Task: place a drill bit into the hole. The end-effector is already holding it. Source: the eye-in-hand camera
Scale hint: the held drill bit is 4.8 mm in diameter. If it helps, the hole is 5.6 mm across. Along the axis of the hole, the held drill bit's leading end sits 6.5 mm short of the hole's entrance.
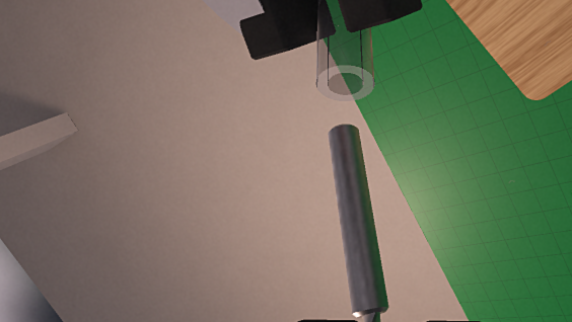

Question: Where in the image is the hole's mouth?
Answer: (345, 84)
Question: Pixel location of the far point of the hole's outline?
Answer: (345, 95)
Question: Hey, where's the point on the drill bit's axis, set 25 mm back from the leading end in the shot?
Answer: (368, 298)
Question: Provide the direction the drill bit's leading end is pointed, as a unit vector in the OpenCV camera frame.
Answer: [-0.19, -0.88, 0.44]
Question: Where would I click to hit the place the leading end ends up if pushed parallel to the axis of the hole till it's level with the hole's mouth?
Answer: (342, 96)
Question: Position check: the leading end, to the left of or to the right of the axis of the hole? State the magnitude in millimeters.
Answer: Left, 0.5 mm
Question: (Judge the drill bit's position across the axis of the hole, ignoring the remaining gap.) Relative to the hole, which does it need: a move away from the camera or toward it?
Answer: toward
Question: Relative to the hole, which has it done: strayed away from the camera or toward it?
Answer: away
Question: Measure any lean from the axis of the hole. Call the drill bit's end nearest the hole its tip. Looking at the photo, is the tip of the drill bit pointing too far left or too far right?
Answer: It's pointing too far left.
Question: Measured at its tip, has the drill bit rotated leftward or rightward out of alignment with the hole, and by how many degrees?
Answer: Leftward, 7°
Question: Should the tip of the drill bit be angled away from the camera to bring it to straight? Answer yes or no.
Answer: yes
